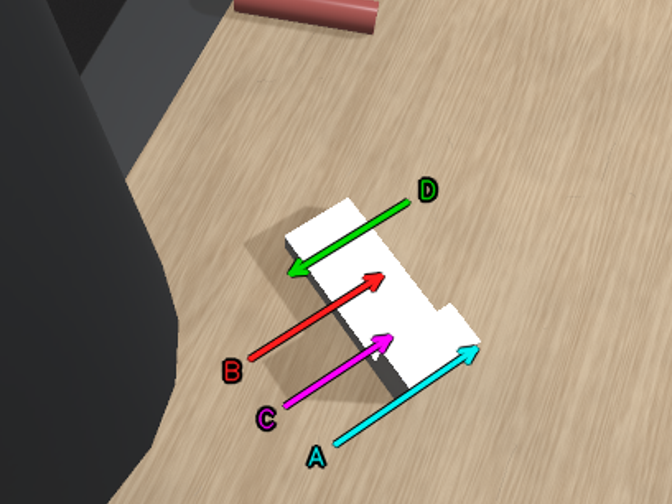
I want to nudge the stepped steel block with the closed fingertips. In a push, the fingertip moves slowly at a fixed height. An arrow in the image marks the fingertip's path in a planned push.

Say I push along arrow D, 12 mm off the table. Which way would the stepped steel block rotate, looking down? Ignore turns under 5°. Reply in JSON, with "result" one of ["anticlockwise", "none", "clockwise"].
{"result": "anticlockwise"}
